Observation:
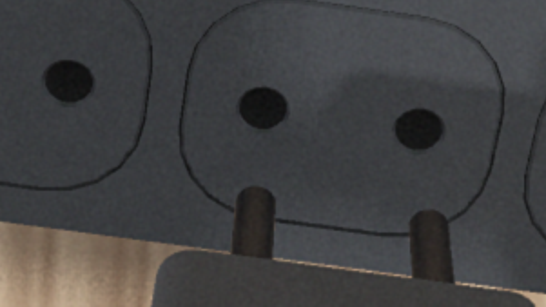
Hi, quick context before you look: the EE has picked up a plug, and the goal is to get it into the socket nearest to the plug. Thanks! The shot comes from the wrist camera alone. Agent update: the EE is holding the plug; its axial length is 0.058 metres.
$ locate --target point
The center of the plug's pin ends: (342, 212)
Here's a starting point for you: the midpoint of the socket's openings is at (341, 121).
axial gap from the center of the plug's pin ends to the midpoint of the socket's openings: 20.0 mm
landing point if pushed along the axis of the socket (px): (341, 116)
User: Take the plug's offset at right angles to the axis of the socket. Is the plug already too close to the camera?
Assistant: Yes
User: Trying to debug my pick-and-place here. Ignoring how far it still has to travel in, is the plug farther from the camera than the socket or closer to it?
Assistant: Closer
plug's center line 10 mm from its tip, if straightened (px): (342, 267)
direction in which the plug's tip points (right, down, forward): [0.00, -0.35, 0.94]
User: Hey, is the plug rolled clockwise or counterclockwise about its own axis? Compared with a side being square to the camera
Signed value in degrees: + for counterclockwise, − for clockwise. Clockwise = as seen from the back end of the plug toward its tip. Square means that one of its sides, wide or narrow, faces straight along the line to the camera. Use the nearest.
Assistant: -9
